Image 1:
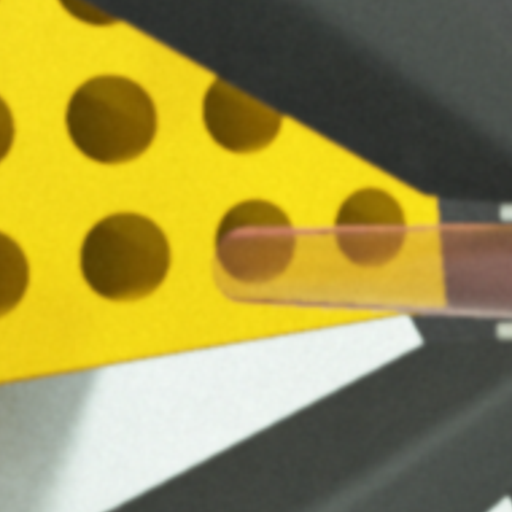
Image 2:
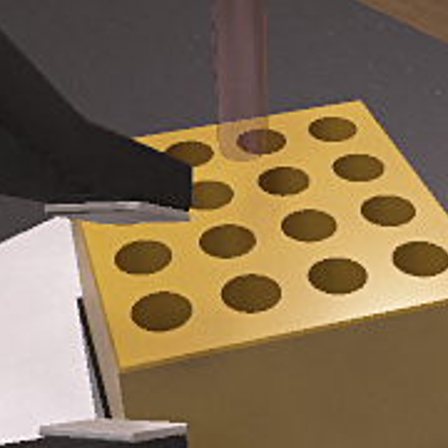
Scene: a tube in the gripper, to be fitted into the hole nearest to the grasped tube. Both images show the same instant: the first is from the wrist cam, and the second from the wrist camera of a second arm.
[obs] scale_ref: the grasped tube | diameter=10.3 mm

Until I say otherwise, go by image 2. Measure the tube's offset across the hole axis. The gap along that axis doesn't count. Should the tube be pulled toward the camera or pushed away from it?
pushed
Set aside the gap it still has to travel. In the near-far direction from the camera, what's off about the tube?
It's too near the camera.
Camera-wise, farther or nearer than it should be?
Nearer
